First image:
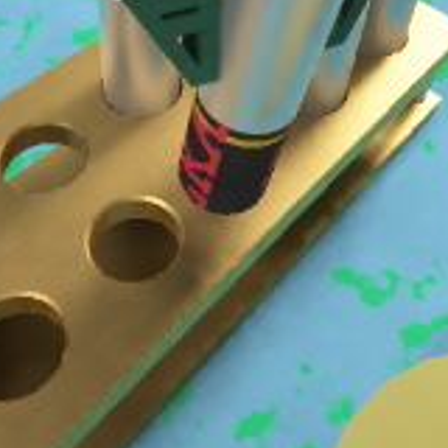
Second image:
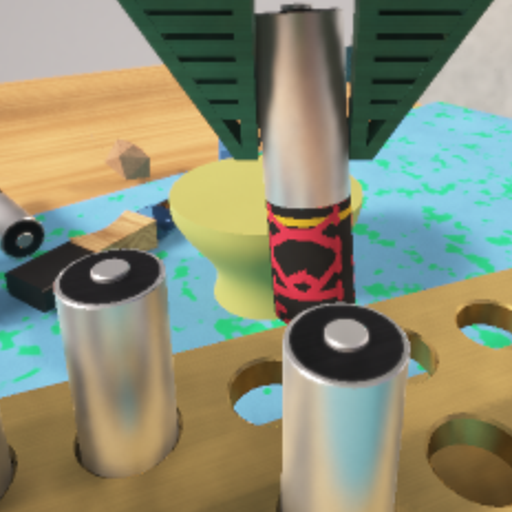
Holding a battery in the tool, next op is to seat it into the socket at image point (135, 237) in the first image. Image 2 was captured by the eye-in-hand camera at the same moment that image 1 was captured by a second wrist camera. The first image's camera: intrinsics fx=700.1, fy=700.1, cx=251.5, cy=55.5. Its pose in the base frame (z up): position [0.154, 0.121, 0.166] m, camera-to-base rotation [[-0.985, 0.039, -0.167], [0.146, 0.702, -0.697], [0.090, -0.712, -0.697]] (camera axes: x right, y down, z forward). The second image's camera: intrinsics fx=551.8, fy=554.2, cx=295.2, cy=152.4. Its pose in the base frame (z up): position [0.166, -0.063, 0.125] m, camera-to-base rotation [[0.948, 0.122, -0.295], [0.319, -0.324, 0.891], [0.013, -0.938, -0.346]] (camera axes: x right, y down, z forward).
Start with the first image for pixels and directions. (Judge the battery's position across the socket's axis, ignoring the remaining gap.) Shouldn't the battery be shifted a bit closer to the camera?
Yes

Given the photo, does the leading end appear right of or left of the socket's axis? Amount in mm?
Right, 17 mm

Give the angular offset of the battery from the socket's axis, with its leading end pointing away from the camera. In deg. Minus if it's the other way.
3

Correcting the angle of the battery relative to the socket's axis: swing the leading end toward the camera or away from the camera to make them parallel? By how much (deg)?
Toward, 3°
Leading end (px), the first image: x=222, y=175
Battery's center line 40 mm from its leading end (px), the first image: x=264, y=41
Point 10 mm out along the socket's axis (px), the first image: x=133, y=209
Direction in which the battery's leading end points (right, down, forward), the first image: [-0.20, 0.66, 0.72]
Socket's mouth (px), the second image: x=394, y=353
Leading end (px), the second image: x=315, y=307
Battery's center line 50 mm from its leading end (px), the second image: x=301, y=86
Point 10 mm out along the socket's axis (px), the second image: x=397, y=317
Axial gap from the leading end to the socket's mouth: 12 mm
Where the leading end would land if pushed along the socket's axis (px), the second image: x=313, y=350
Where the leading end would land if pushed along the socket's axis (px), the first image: x=219, y=208
